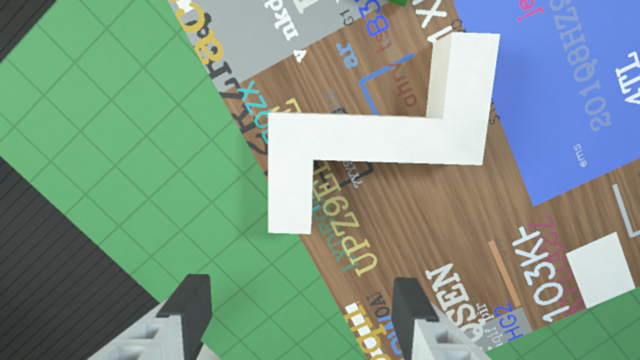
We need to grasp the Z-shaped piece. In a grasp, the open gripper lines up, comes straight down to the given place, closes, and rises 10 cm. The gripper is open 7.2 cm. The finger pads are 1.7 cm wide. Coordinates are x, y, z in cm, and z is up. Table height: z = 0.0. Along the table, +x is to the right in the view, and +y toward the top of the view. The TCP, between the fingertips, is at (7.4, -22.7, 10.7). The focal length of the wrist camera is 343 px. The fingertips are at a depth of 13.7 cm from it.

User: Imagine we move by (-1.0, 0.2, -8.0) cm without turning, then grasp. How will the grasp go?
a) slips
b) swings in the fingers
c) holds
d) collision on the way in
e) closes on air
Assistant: c

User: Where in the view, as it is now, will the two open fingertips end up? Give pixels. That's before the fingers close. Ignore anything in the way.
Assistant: (235, 222) and (350, 224)

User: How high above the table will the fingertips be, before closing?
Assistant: 2.7 cm

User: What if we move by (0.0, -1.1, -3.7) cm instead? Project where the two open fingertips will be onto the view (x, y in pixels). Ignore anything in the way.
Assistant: (235, 275) and (376, 277)

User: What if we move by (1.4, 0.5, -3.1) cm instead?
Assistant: (258, 251) and (407, 253)

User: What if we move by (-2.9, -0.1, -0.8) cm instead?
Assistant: (147, 288) and (318, 291)
